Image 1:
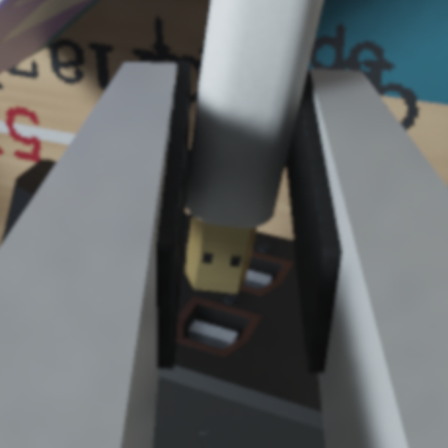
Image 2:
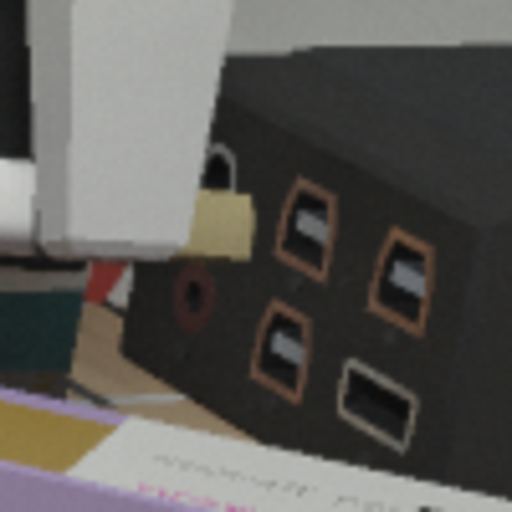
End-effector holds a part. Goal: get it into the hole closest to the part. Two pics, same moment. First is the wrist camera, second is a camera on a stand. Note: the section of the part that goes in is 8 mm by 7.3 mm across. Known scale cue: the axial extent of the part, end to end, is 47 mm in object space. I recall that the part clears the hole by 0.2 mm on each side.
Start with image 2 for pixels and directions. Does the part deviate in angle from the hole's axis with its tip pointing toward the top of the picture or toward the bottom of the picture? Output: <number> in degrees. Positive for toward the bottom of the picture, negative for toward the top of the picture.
7
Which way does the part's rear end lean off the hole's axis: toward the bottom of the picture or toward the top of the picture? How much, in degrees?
up, 7°
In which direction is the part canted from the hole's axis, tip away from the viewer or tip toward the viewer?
toward
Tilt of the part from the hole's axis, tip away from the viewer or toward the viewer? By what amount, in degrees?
toward, 6°
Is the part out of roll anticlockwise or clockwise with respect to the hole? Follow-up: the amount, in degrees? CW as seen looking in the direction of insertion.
anticlockwise, 22°
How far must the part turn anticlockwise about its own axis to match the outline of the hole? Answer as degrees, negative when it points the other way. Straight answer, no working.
-22
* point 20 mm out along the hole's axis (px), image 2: (152, 232)
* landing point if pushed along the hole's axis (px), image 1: (213, 326)
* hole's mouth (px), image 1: (213, 326)
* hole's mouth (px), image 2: (307, 227)
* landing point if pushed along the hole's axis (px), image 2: (307, 227)
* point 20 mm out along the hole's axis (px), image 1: (219, 202)
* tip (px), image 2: (237, 229)
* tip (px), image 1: (215, 273)
